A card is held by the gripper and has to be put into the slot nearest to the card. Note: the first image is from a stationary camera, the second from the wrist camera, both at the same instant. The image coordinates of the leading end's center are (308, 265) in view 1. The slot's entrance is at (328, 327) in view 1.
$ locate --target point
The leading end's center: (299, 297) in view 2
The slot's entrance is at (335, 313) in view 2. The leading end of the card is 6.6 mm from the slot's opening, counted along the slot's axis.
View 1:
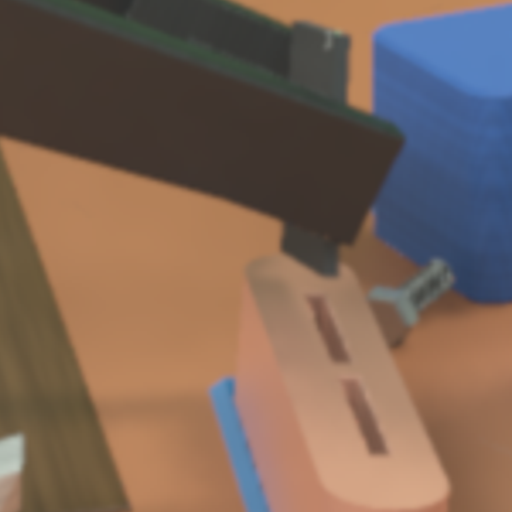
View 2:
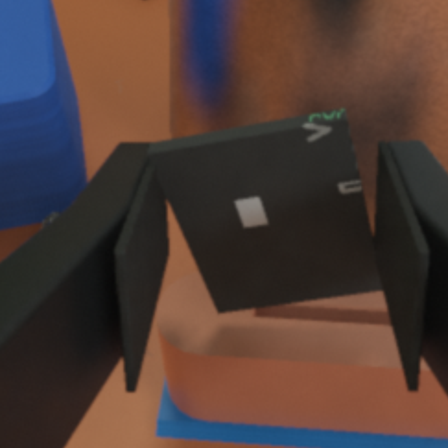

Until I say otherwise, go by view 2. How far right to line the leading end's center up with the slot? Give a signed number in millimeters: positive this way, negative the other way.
5
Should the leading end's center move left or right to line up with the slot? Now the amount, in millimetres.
Right, 5 mm
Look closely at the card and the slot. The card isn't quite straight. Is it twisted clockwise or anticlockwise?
anticlockwise
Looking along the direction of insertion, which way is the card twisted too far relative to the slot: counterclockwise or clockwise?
counterclockwise
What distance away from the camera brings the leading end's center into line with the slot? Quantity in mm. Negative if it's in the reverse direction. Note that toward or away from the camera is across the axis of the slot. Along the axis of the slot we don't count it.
3
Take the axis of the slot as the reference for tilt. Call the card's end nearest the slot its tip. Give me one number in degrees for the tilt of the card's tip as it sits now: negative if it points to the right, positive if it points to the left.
-13°
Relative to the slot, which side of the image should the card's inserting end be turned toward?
Left
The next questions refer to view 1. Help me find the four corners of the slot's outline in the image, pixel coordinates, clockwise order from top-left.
(305, 293), (323, 293), (353, 363), (334, 363)
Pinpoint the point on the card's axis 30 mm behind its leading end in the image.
(320, 42)
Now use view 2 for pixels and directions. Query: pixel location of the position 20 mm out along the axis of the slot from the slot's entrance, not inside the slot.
(343, 224)
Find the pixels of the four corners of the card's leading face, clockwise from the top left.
(219, 303), (382, 279), (383, 291), (218, 314)
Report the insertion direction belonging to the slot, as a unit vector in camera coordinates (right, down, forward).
[0.01, 0.73, 0.69]
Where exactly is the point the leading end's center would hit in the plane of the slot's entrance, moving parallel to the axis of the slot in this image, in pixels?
(298, 324)
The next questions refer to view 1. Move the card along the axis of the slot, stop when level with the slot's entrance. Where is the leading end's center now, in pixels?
(304, 311)
